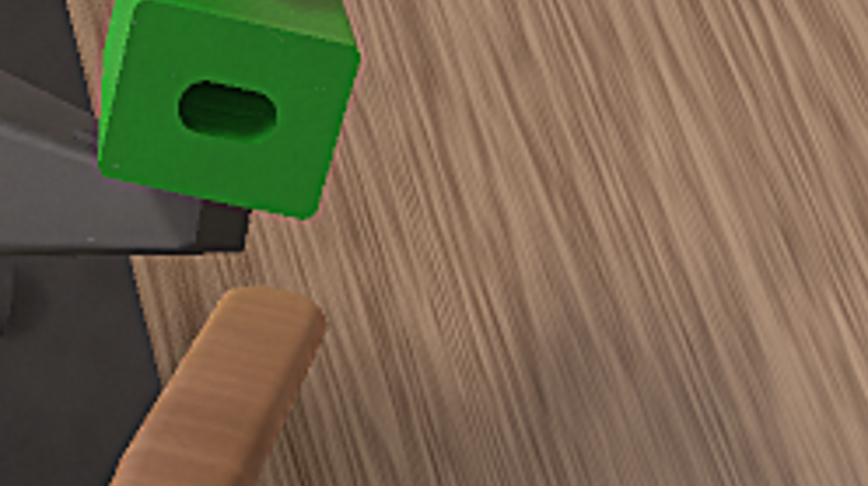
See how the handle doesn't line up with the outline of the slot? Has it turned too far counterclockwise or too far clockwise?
counterclockwise

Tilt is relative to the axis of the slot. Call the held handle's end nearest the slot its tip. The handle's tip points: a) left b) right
b

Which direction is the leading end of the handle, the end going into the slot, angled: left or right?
right

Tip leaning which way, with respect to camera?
Away from the camera.

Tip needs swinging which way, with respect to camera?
Toward the camera.

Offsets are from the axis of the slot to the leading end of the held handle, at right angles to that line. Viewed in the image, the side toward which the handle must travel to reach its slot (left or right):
Left

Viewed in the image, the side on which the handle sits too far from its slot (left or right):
Right

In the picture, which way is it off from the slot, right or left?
right

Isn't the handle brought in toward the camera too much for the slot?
Yes

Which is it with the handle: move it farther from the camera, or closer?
Move it farther from the camera, 1.2 mm.
